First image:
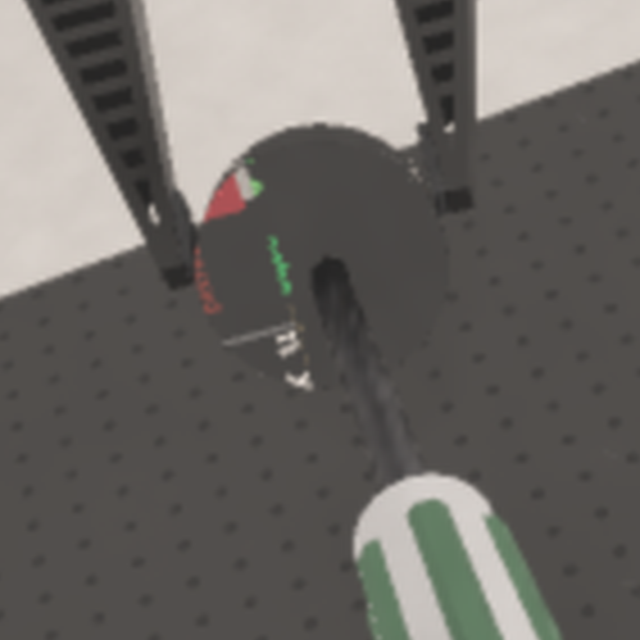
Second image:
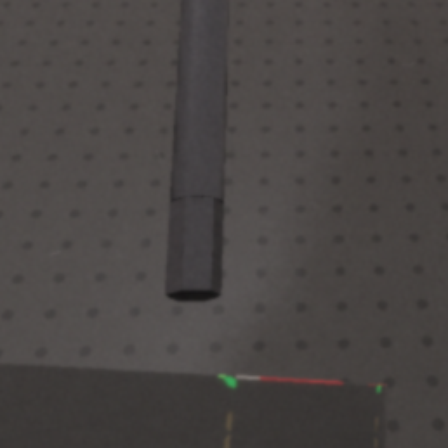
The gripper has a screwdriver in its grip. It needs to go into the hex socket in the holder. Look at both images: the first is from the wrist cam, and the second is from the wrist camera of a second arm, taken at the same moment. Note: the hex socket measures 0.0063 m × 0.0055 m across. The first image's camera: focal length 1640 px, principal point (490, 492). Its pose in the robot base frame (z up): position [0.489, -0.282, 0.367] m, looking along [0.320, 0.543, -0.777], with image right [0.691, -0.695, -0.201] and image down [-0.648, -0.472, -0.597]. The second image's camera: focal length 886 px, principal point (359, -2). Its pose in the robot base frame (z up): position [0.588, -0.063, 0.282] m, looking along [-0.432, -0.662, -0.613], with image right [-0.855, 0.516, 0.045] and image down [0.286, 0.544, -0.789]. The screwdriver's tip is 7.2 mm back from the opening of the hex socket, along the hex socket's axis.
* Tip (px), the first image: (327, 276)
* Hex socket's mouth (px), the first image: (330, 275)
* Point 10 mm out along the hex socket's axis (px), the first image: (330, 291)
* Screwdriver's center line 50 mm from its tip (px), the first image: (374, 402)
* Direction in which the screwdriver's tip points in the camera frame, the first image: [-0.20, -0.43, 0.88]
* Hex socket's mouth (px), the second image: (187, 373)
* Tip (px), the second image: (193, 298)
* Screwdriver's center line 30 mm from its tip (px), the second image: (203, 40)
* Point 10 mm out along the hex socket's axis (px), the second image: (199, 272)
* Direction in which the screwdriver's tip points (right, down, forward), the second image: [0.05, 0.87, -0.49]
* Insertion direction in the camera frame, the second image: [-0.05, 0.91, -0.40]
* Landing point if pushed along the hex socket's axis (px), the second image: (184, 373)
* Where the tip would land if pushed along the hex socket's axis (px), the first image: (327, 264)
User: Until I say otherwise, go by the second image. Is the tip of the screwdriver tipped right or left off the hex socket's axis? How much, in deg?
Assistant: Right, 5°
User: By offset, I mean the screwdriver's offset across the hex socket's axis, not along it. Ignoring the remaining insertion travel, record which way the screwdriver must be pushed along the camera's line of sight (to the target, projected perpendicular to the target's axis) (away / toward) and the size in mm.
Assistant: Away, 1.7 mm
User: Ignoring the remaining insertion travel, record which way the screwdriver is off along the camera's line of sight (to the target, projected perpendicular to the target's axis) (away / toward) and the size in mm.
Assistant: Toward, 1.7 mm
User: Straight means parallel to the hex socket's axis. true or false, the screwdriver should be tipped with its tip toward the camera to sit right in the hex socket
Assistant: false
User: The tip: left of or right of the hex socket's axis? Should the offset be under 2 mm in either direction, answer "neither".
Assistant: neither
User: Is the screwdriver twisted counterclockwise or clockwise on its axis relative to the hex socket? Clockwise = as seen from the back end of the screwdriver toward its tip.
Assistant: Clockwise
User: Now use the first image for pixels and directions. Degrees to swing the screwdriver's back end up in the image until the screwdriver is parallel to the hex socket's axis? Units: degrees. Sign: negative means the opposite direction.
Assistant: 4
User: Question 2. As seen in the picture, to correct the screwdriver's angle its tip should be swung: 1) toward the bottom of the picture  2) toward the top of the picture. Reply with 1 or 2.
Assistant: 1
